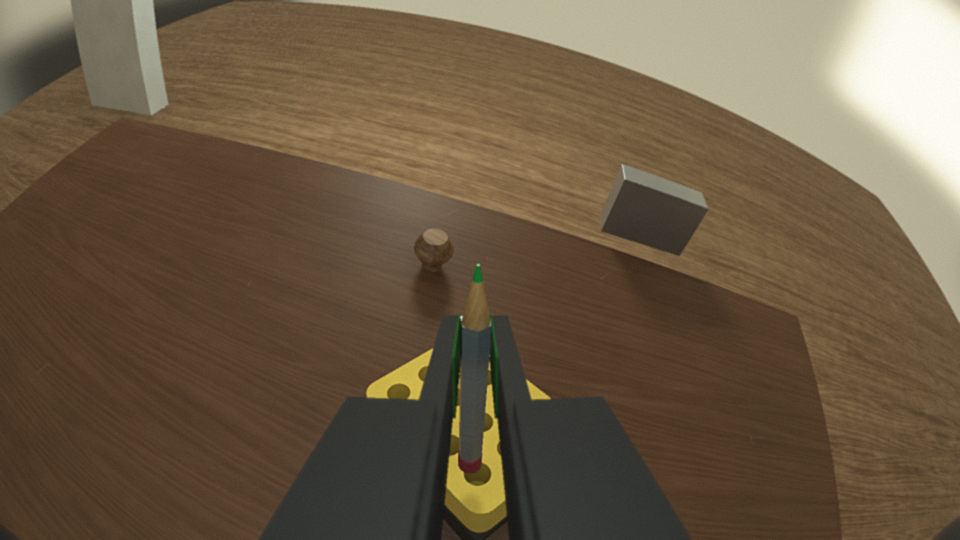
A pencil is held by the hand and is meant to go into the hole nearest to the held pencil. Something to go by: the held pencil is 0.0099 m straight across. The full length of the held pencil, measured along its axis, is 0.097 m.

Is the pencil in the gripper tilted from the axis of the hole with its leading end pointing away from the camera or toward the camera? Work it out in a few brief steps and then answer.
Leading end at (469, 464)
50 mm back along its center line: (473, 386)
If it were straight, that would be at (470, 395)
The difference has a component of 8.7 px away from the camera
At about 2.35 px/mm, that's 8.7 / 2.35 = 3.7 mm
Its back end leans asin(3.7 / 50) = 4° that way, so its leading end points toward the camera
Answer: toward
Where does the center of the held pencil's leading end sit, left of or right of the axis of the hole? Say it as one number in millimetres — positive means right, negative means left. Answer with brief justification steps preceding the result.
Leading end at (469, 464), hole at (477, 473)
Gap along the axis ≈ 10.4 mm
Pushed straight in, it lands at (469, 475)
Its miss has a component of 7.8 px left
Scale that way ≈ 2.27 px/mm
Offset = 7.8 / 2.27 = 3.4 mm
Answer: -3.4
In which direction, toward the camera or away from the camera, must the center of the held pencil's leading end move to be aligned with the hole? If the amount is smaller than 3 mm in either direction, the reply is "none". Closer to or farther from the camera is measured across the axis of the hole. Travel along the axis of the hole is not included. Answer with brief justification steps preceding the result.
Leading end at (469, 464), hole at (477, 473)
Gap along the axis ≈ 10.4 mm
Pushed straight in, it lands at (469, 475)
Its miss has a component of 2.0 px toward the camera
Scale that way ≈ 1.96 px/mm
Offset = 2.0 / 1.96 = 1.0 mm
Answer: none
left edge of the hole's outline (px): (463, 473)
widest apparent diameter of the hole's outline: 28 px
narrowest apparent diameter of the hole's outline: 24 px
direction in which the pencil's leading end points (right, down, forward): [-0.03, 0.85, 0.53]
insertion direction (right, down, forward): [-0.02, 0.81, 0.59]
